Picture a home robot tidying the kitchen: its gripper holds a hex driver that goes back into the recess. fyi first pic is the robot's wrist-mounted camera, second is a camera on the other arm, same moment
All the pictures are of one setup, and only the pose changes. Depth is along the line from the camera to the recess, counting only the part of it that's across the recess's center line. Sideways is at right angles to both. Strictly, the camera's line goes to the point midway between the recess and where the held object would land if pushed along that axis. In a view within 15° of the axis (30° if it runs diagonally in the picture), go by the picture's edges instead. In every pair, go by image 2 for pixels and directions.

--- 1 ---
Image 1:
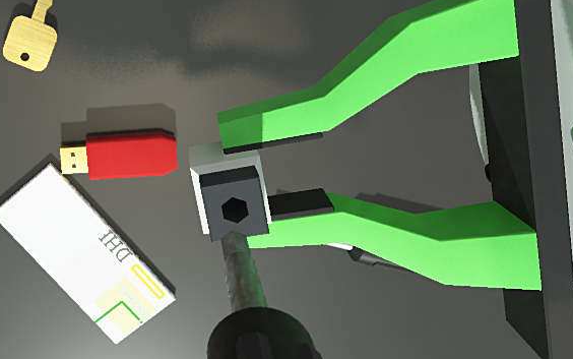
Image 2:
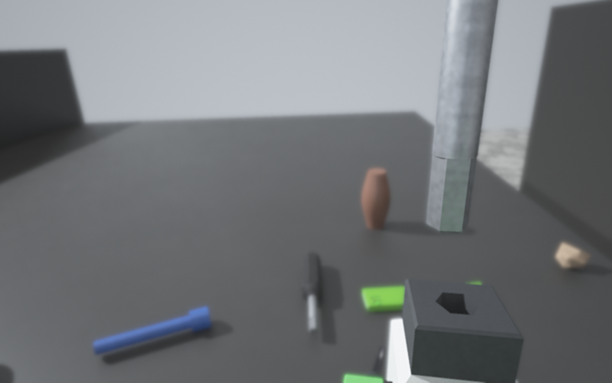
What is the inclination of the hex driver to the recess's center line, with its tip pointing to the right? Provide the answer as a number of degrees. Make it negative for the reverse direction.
0
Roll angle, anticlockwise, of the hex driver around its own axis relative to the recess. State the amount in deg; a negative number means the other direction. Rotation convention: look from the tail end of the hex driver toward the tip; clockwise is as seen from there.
0
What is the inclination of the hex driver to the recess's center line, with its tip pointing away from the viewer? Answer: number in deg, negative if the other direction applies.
0
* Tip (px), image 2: (446, 226)
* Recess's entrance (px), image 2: (457, 303)
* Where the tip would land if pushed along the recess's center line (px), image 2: (438, 295)
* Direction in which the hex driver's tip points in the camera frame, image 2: [0.01, 0.95, 0.30]

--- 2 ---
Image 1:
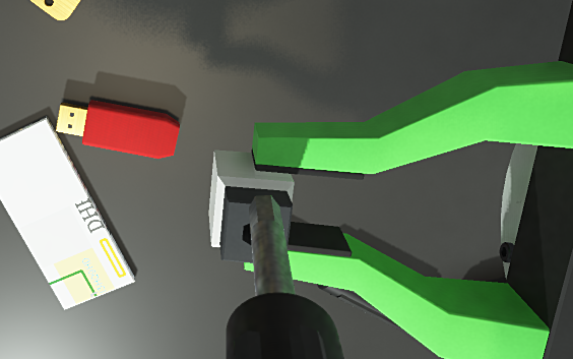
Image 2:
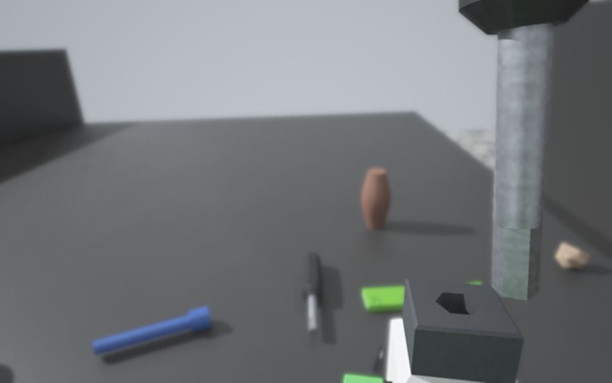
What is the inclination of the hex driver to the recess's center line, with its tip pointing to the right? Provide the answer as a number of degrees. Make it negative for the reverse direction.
+6
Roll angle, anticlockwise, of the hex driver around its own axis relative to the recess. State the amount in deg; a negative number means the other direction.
-19
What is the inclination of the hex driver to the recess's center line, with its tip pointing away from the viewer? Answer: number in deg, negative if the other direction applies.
-1
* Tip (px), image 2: (514, 292)
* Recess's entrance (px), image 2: (457, 303)
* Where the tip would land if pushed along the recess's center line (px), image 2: (511, 309)
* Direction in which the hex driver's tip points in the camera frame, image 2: [0.10, 0.97, 0.24]

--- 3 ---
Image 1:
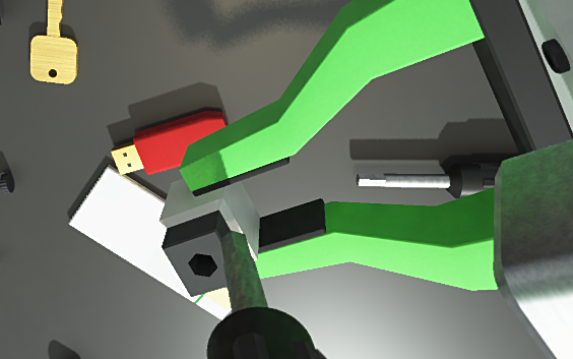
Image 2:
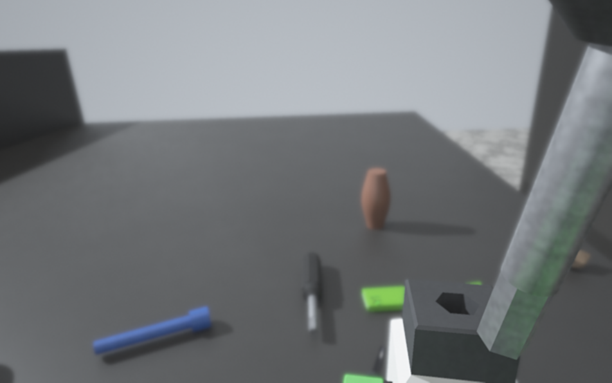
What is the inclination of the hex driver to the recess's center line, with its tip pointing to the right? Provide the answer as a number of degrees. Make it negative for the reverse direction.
-8
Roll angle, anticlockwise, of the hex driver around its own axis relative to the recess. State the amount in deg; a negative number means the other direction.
-13
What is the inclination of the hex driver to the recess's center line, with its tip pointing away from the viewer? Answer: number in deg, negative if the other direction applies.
+10
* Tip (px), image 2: (500, 340)
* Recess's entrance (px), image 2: (457, 303)
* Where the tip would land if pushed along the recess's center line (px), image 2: (500, 345)
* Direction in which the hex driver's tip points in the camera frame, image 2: [-0.03, 0.87, 0.50]

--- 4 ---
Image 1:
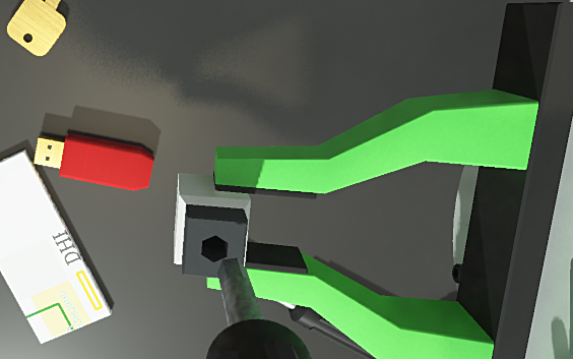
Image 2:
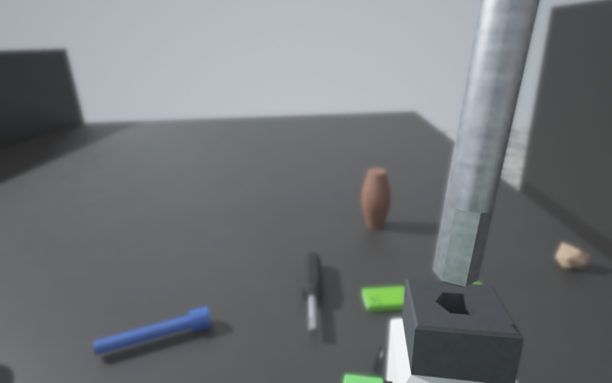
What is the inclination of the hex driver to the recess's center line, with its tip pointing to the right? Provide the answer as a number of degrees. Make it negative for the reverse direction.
-3
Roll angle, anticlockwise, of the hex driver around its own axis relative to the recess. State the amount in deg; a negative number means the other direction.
-16
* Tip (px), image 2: (454, 277)
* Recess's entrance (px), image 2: (457, 303)
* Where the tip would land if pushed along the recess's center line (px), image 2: (449, 315)
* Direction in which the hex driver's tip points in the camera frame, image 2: [-0.05, 0.95, 0.31]
